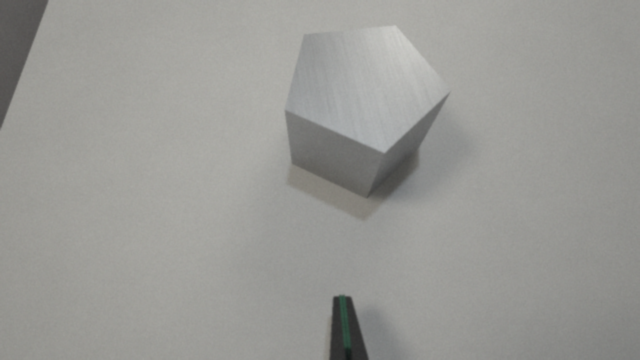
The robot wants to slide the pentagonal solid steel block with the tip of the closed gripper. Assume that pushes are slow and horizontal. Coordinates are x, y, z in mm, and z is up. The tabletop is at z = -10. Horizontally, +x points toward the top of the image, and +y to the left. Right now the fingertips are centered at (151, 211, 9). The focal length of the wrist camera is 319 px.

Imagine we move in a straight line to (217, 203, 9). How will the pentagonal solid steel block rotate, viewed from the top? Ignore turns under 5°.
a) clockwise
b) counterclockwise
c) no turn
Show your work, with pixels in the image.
The push goes from (341, 302) to (353, 148).
In the image, it goes mostly up.
The center of mass is at (357, 112). Projected to the push's height, it's at (356, 117).
The push's line passes through the center of mass.
Pushing up, through the center of mass, slides it with almost no turn.
Answer: c

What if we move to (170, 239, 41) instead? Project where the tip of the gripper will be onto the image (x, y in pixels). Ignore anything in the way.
(254, 225)

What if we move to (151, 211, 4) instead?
(340, 303)
